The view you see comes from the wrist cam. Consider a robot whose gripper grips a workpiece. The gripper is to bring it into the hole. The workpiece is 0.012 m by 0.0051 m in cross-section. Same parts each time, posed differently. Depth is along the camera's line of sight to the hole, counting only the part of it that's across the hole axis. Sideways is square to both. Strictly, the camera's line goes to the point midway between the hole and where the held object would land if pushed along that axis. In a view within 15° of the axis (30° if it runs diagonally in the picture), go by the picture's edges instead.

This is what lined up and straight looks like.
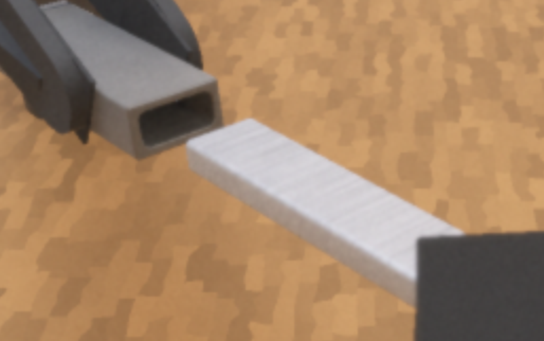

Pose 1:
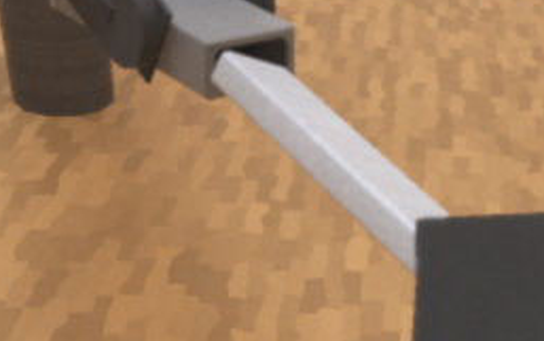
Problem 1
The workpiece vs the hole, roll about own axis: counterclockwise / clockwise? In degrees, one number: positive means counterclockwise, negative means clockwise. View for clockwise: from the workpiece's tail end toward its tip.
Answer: -24
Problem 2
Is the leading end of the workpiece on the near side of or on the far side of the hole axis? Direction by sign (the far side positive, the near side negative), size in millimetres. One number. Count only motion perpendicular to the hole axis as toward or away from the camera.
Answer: -2.6
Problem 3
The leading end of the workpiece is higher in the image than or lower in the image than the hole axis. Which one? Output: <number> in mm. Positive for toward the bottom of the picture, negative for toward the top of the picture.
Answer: 1.9
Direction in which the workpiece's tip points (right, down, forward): [-0.62, -0.59, 0.51]

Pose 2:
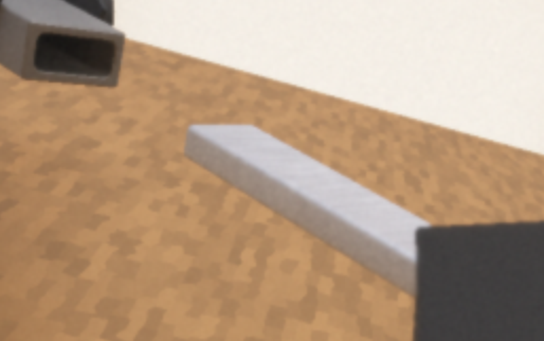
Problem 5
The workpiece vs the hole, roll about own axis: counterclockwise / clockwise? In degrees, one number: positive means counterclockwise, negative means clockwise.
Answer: 3
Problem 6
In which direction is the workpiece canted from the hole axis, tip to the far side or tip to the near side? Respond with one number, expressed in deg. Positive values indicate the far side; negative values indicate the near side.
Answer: 0
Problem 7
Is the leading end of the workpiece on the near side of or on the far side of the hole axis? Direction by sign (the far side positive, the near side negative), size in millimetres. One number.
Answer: 9.8
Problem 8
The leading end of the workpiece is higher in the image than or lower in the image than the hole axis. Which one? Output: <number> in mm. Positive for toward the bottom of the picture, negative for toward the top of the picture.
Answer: 0.3
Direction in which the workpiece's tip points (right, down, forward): [-0.72, -0.43, 0.54]

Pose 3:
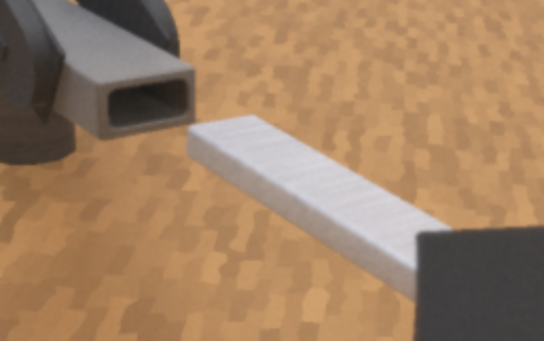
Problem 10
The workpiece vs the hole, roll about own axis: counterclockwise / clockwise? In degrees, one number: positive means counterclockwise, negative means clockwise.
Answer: -1
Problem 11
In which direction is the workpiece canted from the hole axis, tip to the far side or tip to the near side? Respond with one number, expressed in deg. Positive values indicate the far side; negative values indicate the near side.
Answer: -1
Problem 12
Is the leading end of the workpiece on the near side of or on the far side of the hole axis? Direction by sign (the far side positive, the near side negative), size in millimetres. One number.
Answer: 7.3
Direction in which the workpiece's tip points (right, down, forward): [-0.71, -0.45, 0.54]

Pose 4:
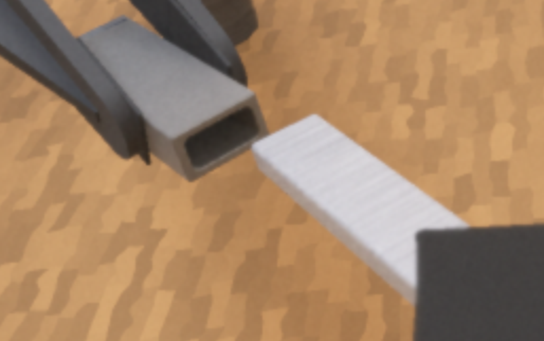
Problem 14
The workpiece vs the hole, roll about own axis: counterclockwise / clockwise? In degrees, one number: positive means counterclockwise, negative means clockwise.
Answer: 0
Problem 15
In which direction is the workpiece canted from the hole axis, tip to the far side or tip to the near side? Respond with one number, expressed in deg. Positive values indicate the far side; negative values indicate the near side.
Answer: 6
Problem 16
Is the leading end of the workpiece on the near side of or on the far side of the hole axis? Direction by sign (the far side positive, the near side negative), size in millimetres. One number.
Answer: 2.4
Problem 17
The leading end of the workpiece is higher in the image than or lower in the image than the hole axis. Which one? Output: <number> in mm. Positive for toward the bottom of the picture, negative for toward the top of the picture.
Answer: -5.1
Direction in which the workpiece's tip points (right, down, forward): [-0.55, -0.46, 0.70]
